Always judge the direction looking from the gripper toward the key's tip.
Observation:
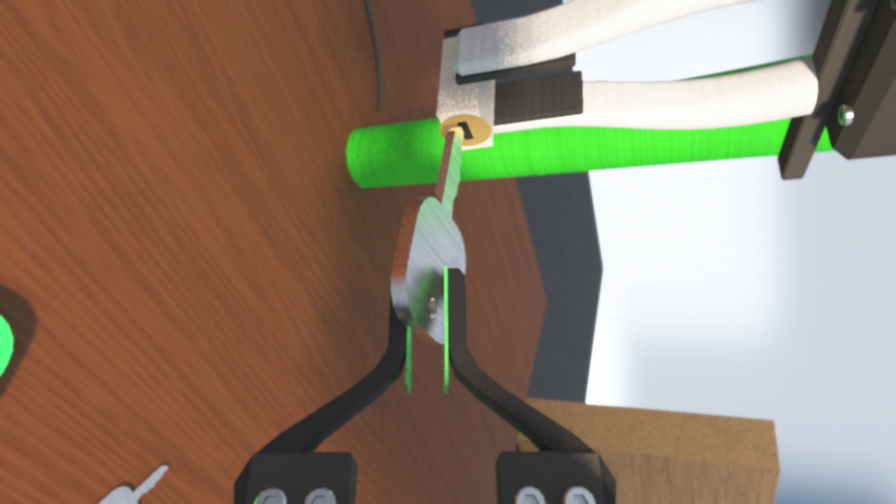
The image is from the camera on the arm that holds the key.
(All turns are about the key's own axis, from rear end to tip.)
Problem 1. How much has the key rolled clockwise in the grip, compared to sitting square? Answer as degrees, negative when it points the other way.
-22
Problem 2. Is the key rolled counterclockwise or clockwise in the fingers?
counterclockwise
